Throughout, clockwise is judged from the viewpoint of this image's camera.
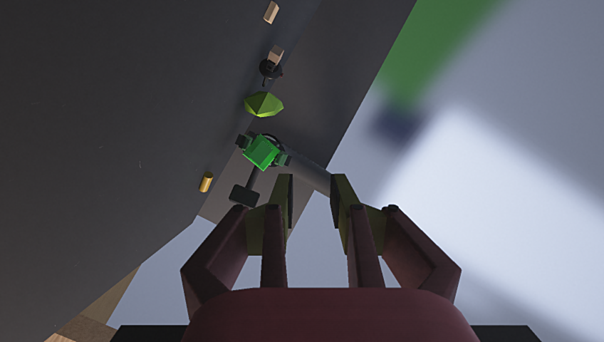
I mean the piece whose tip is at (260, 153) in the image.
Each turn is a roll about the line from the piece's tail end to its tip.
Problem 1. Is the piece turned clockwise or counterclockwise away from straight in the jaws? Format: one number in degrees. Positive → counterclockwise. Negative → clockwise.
-17

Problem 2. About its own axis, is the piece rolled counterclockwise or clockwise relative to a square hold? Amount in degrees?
clockwise, 17°

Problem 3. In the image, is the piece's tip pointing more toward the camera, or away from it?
toward
